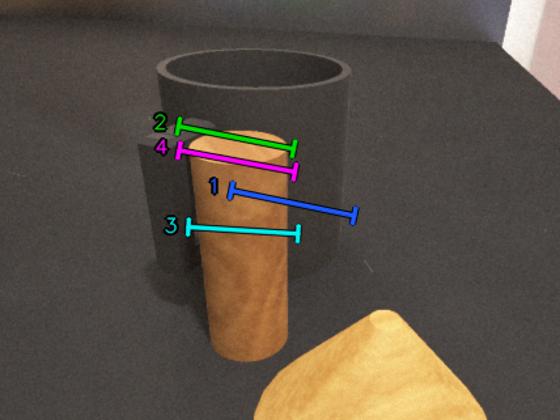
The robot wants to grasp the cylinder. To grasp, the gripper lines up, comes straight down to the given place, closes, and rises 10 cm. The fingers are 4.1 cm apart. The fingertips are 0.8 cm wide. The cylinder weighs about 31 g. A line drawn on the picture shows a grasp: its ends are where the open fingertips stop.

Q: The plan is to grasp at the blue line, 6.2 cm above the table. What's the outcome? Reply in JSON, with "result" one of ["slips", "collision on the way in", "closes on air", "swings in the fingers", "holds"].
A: {"result": "collision on the way in"}
